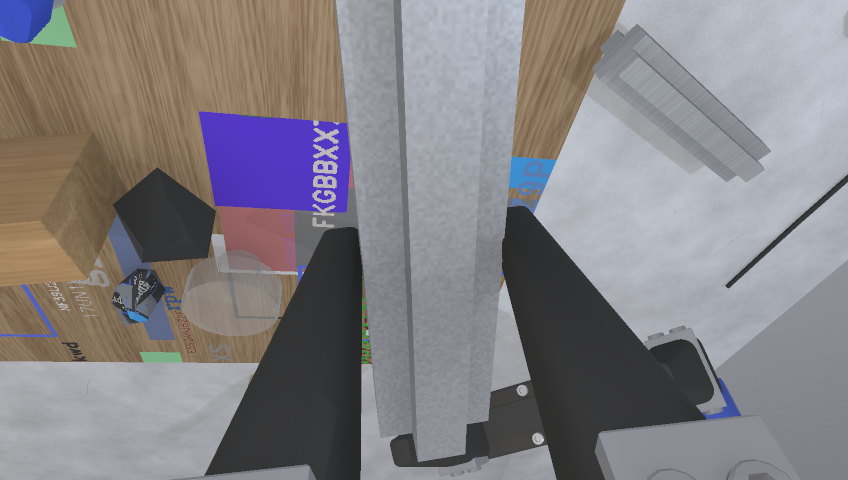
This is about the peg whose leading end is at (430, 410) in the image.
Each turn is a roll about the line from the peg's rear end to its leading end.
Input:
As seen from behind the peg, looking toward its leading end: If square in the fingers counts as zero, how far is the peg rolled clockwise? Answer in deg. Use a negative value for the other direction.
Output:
-7

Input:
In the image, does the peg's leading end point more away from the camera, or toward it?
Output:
away

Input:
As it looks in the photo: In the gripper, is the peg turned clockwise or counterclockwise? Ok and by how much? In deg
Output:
counterclockwise, 7 degrees

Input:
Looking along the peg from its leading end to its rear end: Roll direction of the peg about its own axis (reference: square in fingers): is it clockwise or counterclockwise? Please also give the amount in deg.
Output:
clockwise, 7 degrees

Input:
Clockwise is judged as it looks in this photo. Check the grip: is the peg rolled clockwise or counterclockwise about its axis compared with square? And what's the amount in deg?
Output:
counterclockwise, 7 degrees
